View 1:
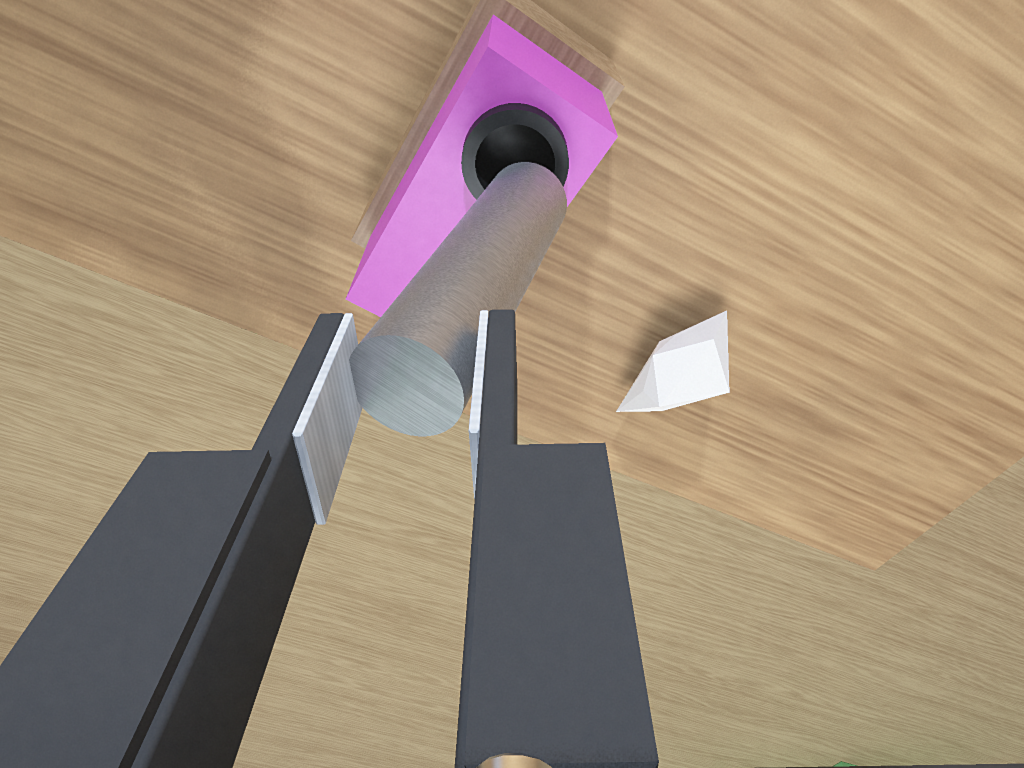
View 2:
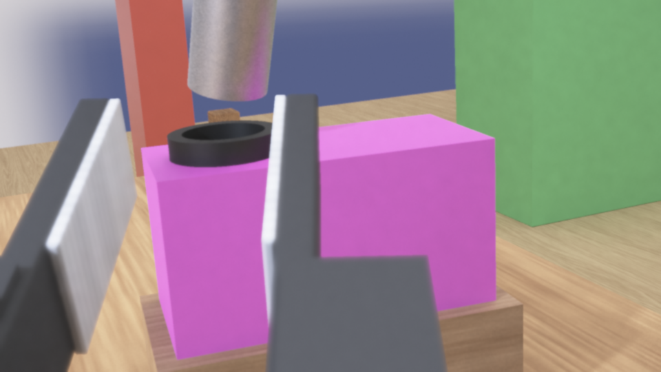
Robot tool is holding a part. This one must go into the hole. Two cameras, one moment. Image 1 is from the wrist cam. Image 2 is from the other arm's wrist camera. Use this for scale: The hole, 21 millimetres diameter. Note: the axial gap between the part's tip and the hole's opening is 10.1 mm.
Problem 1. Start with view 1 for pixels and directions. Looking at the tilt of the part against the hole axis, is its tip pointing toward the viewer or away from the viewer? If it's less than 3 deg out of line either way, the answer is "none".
none
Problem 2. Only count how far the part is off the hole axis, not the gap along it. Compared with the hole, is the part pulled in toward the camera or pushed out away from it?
Pushed out
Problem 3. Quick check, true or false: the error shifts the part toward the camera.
False
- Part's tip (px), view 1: (527, 201)
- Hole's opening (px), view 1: (515, 165)
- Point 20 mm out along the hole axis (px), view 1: (514, 195)
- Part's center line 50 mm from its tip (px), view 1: (465, 296)
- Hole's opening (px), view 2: (223, 131)
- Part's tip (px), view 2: (227, 87)
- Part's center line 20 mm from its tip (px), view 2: (234, 10)
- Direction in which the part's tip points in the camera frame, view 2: [-0.13, 0.90, 0.42]
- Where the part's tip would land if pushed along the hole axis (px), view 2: (231, 125)
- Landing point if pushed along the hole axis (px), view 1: (527, 186)
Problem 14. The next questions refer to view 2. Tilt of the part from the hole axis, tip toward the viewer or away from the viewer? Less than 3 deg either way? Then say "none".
Away
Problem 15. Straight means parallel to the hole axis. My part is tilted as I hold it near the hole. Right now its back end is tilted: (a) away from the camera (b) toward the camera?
b
